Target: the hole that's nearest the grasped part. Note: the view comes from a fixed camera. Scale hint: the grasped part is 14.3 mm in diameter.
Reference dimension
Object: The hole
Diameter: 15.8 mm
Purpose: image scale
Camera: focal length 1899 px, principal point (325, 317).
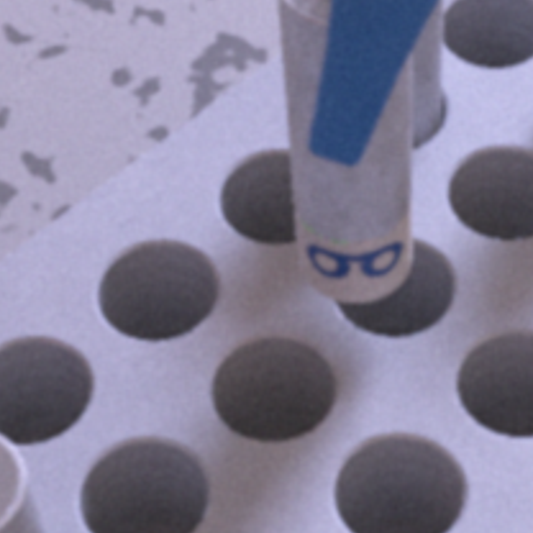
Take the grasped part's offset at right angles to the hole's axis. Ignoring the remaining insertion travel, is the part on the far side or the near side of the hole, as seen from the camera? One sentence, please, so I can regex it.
It is on the near side.
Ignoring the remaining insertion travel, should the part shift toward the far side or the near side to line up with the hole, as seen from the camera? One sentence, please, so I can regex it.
It should shift toward the far side.
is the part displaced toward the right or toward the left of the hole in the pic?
toward the left
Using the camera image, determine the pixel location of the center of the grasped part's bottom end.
(355, 258)
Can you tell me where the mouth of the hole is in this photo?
(393, 285)
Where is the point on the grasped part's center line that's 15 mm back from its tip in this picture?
(352, 183)
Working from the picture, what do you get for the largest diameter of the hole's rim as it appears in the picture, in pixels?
121 px
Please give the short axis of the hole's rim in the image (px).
97 px
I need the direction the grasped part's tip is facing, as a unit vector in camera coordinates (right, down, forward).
[0.04, 0.57, 0.82]
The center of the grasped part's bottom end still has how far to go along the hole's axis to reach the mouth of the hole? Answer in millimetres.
8.3 mm
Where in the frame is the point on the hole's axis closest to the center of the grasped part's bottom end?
(393, 246)
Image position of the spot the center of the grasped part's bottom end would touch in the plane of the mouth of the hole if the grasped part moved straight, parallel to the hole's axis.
(356, 297)
